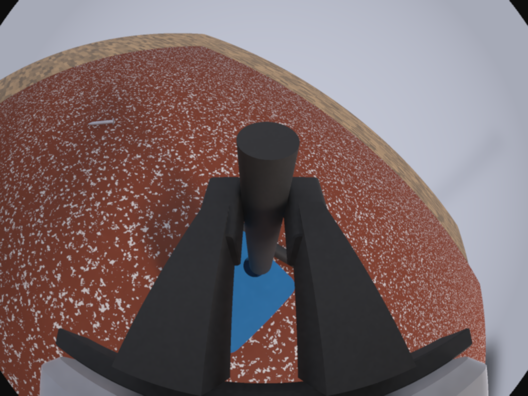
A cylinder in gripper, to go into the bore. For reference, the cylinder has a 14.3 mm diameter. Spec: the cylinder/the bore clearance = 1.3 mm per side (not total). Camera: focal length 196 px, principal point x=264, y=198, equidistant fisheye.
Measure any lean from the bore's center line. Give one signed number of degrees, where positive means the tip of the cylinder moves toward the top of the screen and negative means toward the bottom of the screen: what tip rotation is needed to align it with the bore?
7

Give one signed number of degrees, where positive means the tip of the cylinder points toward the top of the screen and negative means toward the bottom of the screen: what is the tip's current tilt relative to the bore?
-7

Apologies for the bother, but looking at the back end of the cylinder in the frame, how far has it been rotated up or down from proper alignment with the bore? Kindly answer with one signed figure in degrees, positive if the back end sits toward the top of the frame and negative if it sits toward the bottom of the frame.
+7°

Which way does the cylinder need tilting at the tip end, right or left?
Left

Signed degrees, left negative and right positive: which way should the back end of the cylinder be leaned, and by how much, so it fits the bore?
+12°

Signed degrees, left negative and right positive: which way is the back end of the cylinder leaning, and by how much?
-12°

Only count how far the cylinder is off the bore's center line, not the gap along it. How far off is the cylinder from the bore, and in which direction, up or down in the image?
1.5 mm down

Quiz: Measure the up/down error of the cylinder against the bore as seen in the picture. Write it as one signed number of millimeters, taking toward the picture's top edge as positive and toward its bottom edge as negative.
-1.5 mm
